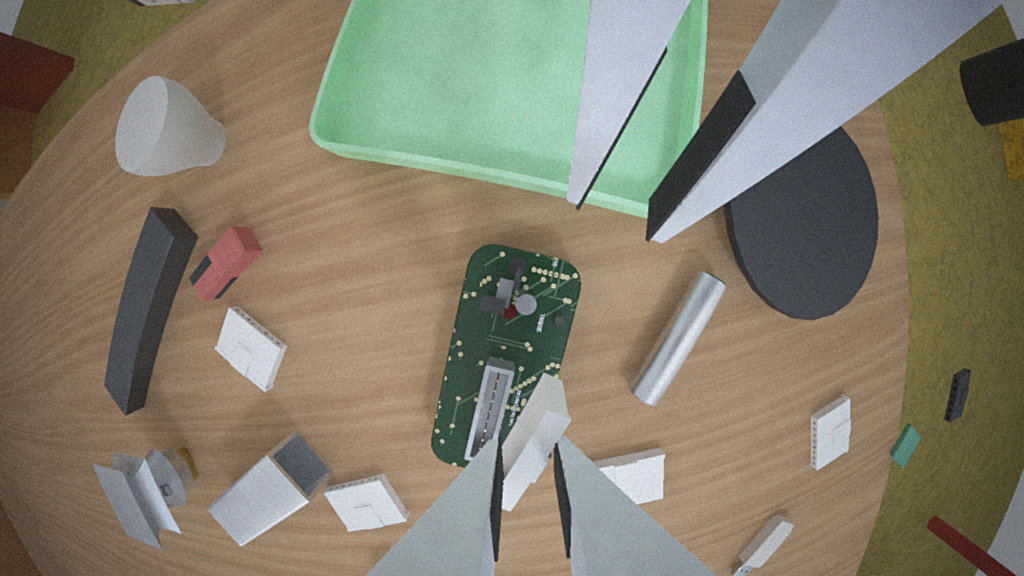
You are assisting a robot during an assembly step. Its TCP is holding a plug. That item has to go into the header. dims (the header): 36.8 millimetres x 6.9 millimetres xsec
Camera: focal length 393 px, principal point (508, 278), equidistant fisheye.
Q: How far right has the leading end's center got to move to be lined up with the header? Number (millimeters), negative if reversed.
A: -14.2

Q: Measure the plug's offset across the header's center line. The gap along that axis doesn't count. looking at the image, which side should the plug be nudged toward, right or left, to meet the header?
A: left

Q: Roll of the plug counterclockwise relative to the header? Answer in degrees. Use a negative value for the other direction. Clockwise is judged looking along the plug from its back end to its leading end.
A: -12.2

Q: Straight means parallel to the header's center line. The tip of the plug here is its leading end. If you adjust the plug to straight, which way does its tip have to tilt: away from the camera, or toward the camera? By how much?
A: Away from the camera, 5.8 degrees

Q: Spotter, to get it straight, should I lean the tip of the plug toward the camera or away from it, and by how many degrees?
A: Away from the camera, 5.8°

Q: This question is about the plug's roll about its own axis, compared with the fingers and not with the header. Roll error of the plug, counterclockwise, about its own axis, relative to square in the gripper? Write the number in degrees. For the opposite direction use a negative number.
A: -28.4

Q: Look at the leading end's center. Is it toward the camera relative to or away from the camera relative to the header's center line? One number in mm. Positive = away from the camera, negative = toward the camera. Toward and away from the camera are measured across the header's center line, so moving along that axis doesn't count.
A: -4.9

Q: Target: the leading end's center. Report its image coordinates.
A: (528, 419)

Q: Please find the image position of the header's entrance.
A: (488, 418)

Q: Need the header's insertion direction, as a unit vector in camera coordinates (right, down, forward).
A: [0.03, -0.08, 1.00]

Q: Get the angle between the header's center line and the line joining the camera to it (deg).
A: 25.4 deg

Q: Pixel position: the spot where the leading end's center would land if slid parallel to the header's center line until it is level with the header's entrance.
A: (528, 409)
